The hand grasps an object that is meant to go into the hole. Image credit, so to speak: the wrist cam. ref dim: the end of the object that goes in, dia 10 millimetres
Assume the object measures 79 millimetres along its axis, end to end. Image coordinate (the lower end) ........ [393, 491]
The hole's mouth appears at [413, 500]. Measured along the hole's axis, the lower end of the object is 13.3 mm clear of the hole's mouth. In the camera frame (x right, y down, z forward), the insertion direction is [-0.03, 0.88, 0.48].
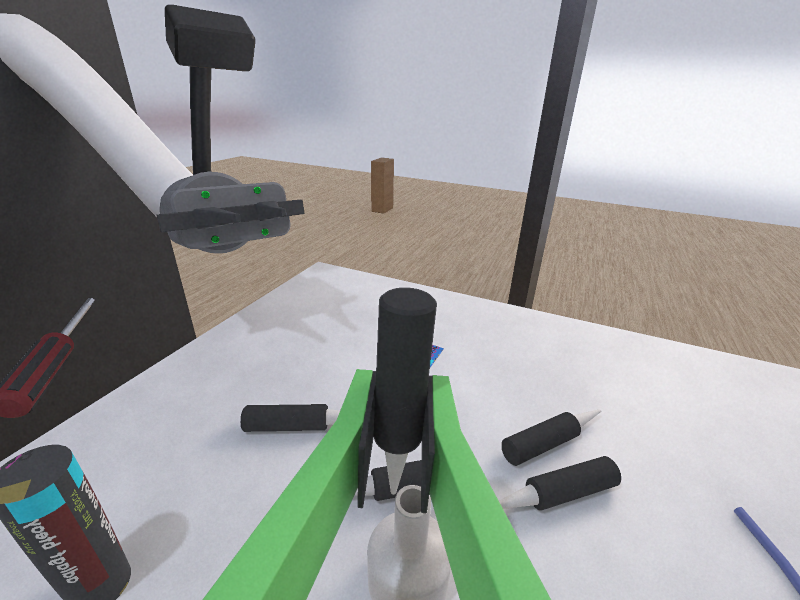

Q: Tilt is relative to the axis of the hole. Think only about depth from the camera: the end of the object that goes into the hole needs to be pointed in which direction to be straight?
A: Away from the camera
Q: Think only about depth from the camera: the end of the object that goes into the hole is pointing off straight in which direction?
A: Toward the camera
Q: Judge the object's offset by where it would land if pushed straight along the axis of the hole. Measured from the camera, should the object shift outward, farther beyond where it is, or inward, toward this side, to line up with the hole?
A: Outward
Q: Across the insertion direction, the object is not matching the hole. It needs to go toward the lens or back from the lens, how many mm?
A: Back from the lens, 6.0 mm.
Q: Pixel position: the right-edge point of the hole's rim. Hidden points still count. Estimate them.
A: [426, 501]
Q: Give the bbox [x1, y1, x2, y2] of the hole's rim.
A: [399, 488, 426, 513]
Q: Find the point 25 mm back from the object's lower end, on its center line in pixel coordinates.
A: [397, 441]
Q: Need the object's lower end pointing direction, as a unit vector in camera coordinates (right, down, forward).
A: [-0.07, 0.90, 0.44]
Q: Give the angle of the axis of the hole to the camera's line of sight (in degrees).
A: 34
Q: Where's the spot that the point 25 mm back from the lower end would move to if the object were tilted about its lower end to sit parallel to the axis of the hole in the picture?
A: [394, 443]
